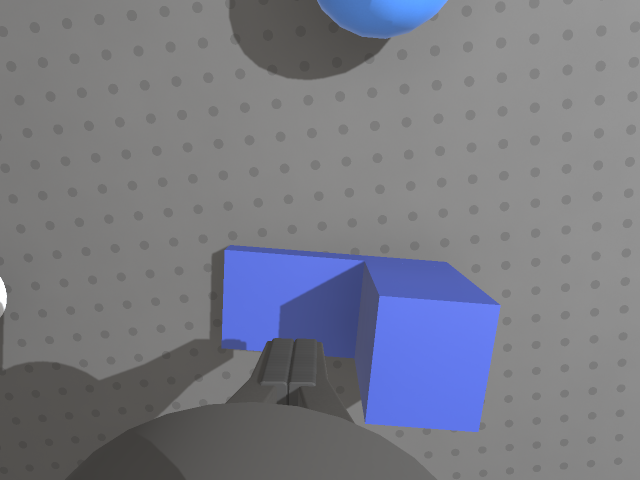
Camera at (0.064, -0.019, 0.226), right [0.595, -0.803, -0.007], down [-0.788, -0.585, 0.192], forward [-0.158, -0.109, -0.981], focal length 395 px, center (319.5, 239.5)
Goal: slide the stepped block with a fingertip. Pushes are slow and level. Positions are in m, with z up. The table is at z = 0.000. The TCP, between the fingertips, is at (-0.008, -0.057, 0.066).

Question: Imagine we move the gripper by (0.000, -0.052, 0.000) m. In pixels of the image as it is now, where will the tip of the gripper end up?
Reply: (387, 416)

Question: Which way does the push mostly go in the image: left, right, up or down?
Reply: right

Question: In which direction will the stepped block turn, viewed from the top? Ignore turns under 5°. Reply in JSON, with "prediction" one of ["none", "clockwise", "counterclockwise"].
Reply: {"prediction": "counterclockwise"}

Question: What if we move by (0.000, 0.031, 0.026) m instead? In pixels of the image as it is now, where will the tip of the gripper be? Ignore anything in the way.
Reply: (220, 339)

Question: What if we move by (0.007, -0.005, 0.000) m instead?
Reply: (313, 347)
